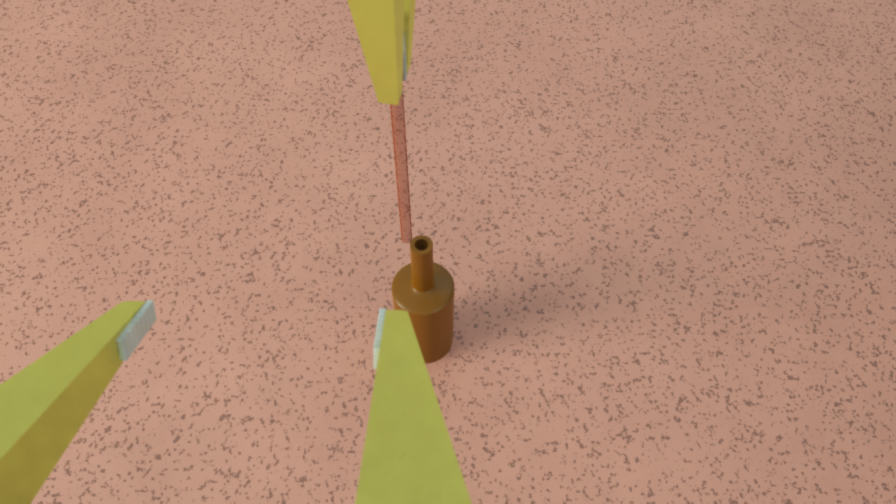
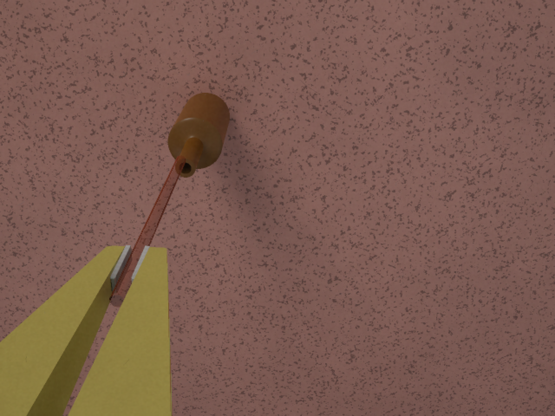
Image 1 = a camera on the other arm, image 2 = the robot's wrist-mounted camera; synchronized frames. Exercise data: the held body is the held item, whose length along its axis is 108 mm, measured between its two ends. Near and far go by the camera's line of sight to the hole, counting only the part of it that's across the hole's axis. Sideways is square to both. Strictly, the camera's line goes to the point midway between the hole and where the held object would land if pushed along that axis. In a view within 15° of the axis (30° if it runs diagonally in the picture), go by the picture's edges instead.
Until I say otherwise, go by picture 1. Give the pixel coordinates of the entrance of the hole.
[421, 244]
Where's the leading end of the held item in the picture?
[406, 238]
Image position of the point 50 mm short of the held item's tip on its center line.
[400, 157]
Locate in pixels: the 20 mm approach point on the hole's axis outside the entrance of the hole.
[420, 215]
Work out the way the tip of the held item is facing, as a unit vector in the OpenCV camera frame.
[-0.01, 0.55, 0.83]
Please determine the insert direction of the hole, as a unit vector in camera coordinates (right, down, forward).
[-0.01, 0.55, 0.83]
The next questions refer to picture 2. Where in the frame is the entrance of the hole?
[185, 168]
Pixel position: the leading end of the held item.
[181, 160]
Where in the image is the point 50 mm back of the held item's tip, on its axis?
[159, 208]
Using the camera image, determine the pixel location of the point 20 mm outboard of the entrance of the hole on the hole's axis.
[178, 185]
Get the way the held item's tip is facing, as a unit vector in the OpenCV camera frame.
[-0.01, -0.44, 0.90]
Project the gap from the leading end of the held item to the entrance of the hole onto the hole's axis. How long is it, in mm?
4.3 mm
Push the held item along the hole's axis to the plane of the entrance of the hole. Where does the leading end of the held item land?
[182, 156]
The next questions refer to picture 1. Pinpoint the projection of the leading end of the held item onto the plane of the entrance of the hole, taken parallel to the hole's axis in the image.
[407, 244]
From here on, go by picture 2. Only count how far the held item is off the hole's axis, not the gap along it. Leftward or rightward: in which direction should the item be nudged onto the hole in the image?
Rightward
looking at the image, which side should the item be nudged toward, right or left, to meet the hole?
right
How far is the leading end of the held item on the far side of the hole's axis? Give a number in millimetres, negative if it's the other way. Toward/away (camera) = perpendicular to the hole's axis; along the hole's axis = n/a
-4.9
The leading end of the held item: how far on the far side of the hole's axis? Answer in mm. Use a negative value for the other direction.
-4.9
